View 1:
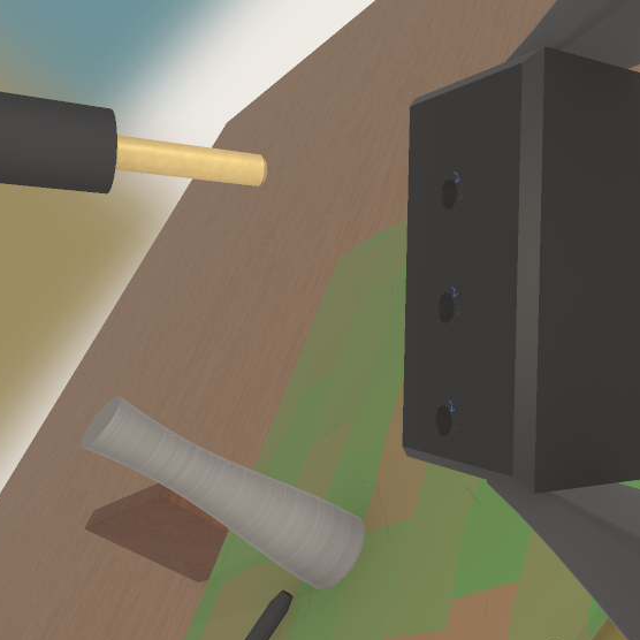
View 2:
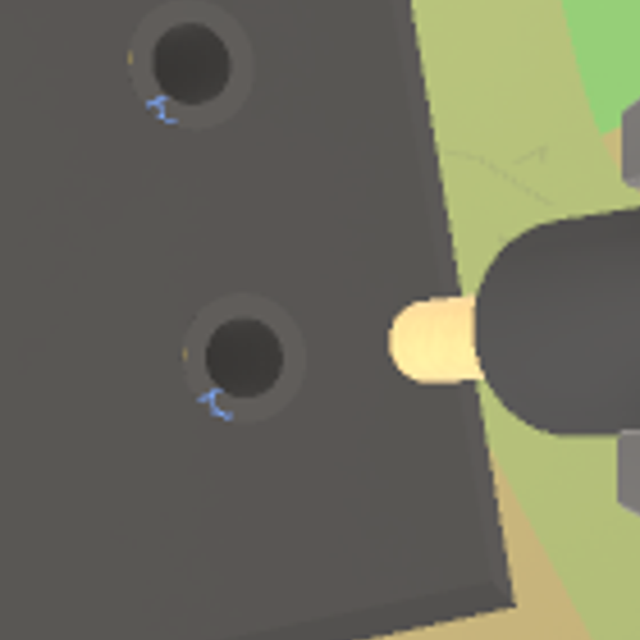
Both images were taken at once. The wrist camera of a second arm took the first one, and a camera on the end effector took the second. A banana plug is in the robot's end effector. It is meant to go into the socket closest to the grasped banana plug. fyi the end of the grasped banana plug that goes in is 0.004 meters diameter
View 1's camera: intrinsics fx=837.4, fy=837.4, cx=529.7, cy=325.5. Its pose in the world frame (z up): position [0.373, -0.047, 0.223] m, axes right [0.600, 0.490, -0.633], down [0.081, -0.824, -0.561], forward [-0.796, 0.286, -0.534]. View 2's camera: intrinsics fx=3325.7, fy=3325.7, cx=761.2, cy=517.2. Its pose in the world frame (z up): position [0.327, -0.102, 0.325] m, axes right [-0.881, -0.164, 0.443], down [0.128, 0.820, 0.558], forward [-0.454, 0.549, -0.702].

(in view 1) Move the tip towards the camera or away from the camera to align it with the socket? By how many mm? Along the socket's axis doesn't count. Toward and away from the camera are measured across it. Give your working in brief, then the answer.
View 1: tip at [263, 171], socket at [448, 194]
View 2: tip at [423, 342], socket at [244, 358]
Let g be the gap along the axis, d the offset away from view 1's camera, and s the offset downward in view 1
s ≈ 0.0 mm
In view 1 it looks 23.8 mm out along the axis: 0.86 g + 0.51 d = 23.8
In view 2 it looks 8.8 mm out along the axis: 0.32 g + 0.94 d + 0.08 s = 8.8
Solving: g = 27.7 mm, d = -0.1 mm
Final answer: away, 0.1 mm

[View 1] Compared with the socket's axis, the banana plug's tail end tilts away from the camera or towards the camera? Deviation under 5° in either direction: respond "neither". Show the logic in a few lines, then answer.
Tip at [263, 171]
20 mm back along its center line: [89, 149]
If it were straight, that would be at [89, 148]
The difference has a component of 0.0 px towards the camera
At about 1.56 px/mm, that's 0.0 / 1.56 = 0.0 mm
Its tail end leans asin(0.0 / 20) = 0° that way
Final answer: neither
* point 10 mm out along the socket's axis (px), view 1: [388, 187]
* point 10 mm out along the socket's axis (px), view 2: [303, 352]
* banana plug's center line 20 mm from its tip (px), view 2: [592, 326]
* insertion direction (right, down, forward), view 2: [-0.46, -0.01, 0.89]
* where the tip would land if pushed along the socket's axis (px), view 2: [242, 357]
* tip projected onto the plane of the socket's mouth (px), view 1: [449, 194]

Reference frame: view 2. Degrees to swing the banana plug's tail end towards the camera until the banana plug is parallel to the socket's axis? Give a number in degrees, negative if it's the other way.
0
